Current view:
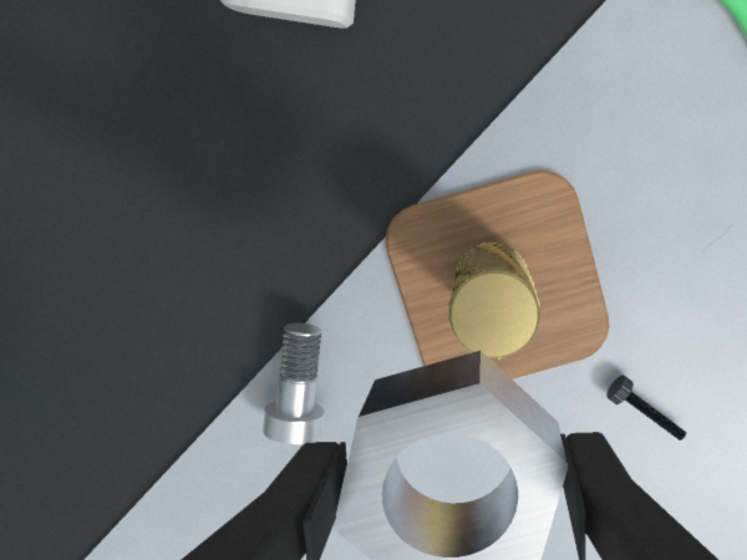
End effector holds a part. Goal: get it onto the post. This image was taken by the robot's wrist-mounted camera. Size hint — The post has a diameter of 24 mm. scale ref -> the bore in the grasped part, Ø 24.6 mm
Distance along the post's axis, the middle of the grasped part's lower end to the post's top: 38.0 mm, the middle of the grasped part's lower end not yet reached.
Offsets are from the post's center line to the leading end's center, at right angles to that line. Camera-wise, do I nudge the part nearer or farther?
nearer
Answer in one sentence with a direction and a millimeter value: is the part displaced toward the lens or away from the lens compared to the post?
It is displaced 19 mm away from the lens.
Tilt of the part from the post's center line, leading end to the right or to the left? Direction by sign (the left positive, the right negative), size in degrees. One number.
0
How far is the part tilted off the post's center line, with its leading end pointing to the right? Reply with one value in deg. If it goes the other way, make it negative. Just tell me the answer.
0
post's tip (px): x=494, y=315
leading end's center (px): x=454, y=449
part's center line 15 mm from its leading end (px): x=451, y=482
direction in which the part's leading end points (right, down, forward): [-0.03, -0.23, 0.97]
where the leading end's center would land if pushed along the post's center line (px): x=460, y=387
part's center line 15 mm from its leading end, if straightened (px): x=451, y=482
